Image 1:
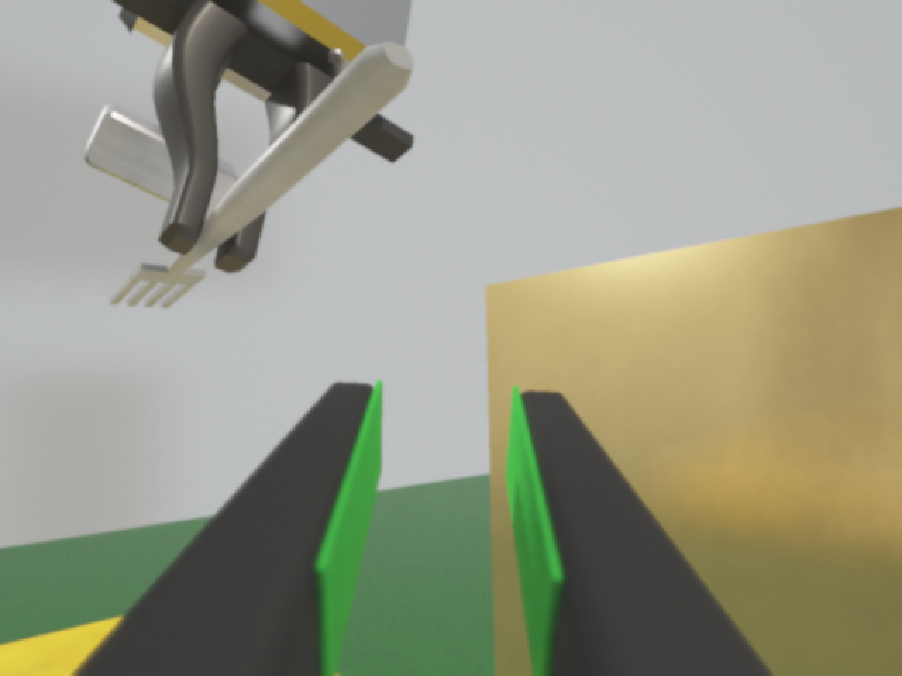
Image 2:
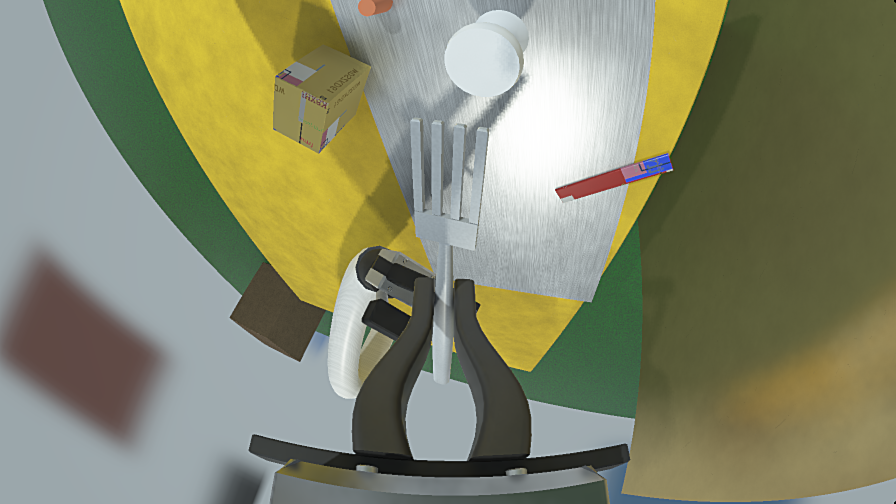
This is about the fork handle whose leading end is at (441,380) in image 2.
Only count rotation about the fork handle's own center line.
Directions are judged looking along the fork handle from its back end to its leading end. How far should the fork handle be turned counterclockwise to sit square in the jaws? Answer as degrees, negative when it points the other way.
17

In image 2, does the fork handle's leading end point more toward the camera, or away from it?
away

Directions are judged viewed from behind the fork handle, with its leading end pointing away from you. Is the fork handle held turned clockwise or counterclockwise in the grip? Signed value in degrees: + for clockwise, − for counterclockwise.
17
